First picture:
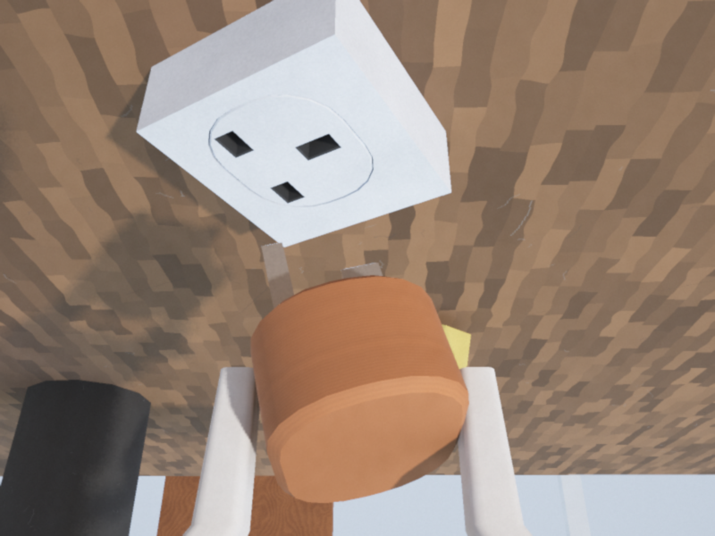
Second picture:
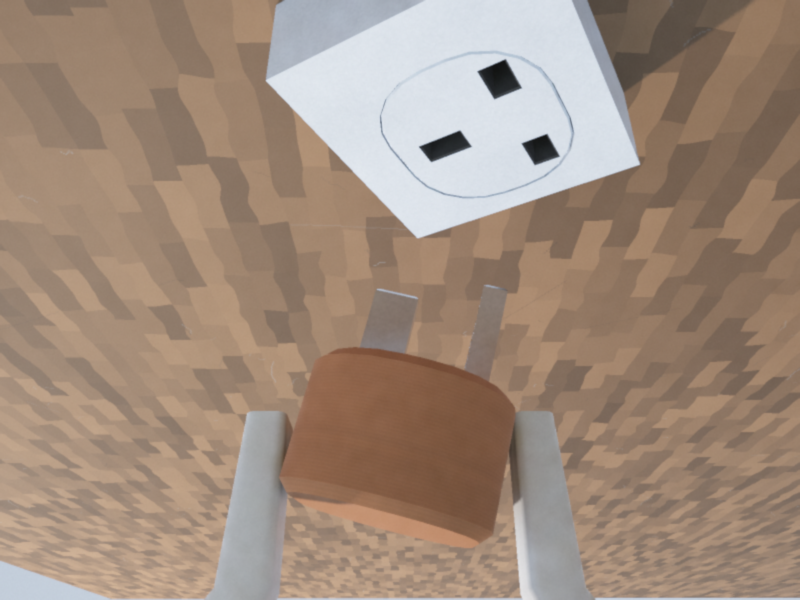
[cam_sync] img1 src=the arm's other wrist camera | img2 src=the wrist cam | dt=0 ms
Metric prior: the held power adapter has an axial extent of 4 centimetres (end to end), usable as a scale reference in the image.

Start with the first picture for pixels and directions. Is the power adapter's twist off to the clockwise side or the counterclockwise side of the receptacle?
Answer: clockwise

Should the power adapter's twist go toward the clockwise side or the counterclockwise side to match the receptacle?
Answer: counterclockwise

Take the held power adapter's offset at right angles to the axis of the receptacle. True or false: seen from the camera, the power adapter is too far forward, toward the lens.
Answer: True

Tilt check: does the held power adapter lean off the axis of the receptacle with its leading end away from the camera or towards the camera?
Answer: away

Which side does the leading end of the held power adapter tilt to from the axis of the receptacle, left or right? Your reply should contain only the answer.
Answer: left
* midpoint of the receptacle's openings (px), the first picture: (292, 157)
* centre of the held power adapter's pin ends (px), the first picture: (324, 277)
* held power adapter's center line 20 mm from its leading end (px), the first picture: (346, 358)
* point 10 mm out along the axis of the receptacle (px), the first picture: (290, 189)
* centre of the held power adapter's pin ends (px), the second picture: (437, 304)
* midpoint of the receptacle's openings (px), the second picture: (478, 134)
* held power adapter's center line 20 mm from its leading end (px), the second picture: (411, 408)
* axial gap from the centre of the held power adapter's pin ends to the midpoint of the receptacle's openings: 37 mm
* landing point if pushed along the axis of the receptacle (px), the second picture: (432, 152)
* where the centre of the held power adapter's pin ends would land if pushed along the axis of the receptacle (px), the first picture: (328, 142)
